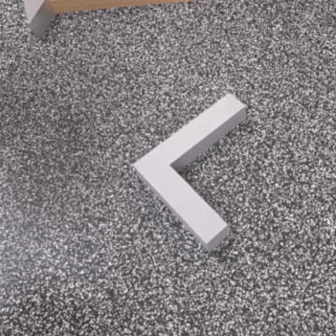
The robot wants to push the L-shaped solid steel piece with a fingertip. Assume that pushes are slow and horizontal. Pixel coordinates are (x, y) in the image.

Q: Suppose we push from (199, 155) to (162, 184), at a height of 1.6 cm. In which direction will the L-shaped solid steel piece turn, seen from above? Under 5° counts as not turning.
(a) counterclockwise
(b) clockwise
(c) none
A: c
